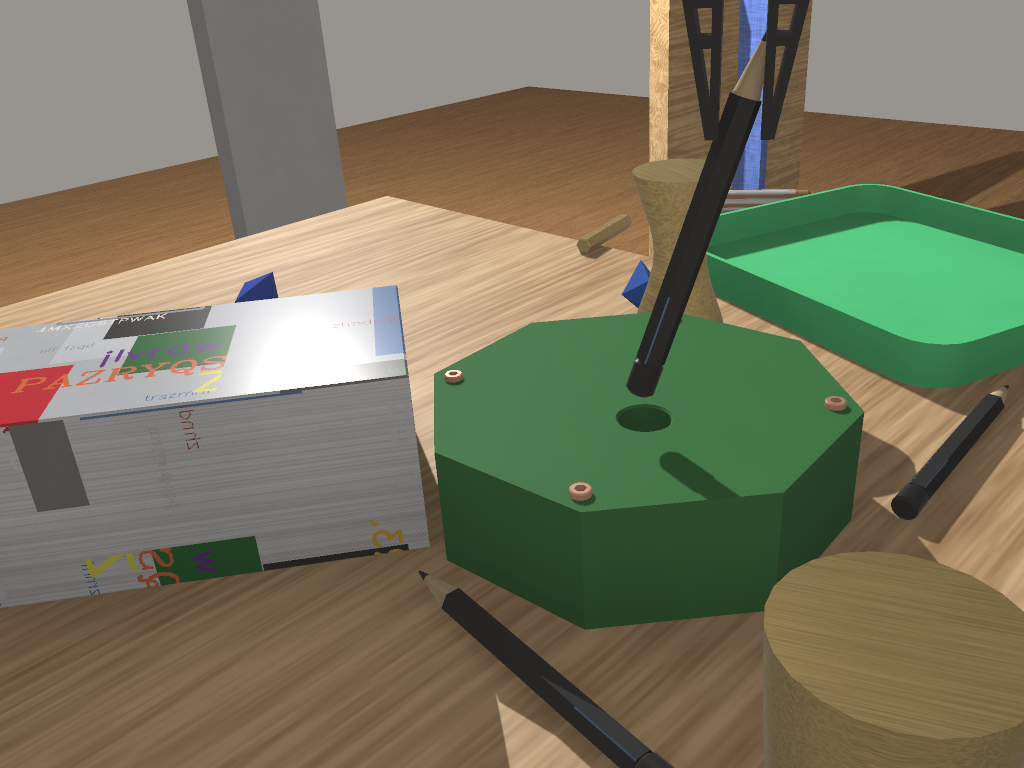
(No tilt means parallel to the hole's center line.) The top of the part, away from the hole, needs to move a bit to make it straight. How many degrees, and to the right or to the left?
18° to the left
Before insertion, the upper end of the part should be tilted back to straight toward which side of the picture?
Left
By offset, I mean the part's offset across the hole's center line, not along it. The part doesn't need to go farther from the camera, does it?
Yes, it does.
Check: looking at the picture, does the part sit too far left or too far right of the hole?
Too far left
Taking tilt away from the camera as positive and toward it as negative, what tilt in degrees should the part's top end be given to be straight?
-3°
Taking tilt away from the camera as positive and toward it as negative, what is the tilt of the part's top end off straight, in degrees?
+3°
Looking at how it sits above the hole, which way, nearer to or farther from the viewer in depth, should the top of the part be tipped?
Toward the viewer
